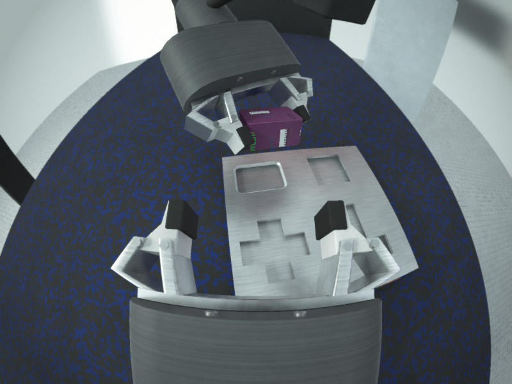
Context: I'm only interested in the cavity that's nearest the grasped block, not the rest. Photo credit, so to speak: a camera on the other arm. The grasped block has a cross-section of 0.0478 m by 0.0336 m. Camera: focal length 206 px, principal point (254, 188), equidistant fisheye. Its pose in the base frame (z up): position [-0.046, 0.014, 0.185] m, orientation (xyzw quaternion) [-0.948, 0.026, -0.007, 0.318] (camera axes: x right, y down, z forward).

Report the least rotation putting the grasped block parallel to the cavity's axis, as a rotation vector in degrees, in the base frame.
[11, -2, 0]
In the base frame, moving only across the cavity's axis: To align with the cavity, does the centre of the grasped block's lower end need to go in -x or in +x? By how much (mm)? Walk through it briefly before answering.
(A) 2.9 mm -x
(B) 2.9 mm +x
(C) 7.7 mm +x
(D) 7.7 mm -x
Move right ≈ -7.7 mm, along [0.99, -0.11, 0.00]
Move away from the camera ≈ -1.0 mm, along [0.11, 0.99, 0.00]
x: -7.7 × 0.99 + -1.0 × 0.11 = -7.7 mm
So: D
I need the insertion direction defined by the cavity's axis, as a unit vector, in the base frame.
[0.00, 0.00, -1.00]
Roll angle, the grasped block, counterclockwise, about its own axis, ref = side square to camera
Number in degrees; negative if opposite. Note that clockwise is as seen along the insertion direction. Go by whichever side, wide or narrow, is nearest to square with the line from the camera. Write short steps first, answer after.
Across its leading end, its midline runs from (243, 141) to (292, 136)
Square to the camera, that would run from (243, 137) to (294, 140)
So it's rolled about 21° counterclockwise
So: 21
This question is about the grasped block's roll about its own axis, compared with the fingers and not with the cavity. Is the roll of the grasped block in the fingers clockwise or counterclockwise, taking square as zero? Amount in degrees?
19° clockwise
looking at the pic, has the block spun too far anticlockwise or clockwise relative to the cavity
anticlockwise
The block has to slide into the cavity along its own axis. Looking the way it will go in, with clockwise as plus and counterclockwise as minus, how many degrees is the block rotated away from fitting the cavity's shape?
-8°
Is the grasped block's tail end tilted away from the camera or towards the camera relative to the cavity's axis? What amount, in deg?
11° away
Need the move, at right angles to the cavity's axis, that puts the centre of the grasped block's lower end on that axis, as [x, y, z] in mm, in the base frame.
[-7.7, -0.1, 0.0]
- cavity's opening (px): (259, 176)
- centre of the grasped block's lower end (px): (269, 138)
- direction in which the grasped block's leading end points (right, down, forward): [-0.01, 0.75, 0.66]
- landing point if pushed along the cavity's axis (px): (266, 176)
